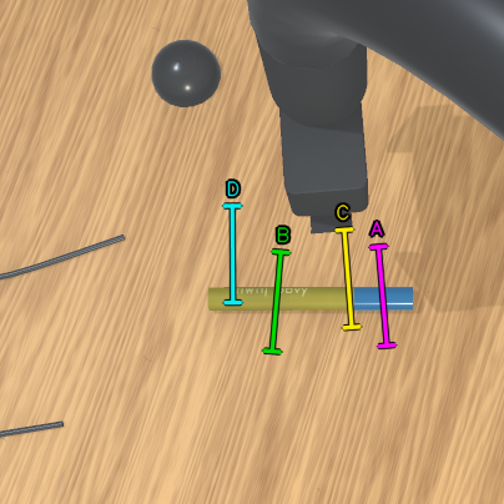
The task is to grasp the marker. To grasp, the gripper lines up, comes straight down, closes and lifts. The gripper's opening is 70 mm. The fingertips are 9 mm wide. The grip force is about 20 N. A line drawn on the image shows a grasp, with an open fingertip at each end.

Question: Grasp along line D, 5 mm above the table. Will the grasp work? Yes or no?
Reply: No
